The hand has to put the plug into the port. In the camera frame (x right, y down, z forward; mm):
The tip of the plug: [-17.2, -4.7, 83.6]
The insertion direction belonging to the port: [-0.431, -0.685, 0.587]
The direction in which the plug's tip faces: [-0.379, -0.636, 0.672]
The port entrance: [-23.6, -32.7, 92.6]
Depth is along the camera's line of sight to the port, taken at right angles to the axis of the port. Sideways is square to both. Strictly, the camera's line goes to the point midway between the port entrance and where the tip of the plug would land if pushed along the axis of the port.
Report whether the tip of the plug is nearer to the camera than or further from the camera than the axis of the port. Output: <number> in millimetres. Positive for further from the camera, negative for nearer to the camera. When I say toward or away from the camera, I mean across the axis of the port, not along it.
9.9
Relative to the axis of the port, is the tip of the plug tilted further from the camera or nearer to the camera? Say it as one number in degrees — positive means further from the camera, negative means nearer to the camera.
6.1
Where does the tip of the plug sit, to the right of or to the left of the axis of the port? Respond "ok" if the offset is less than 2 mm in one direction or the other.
left
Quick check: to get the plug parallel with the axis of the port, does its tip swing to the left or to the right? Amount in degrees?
left, 1.8°
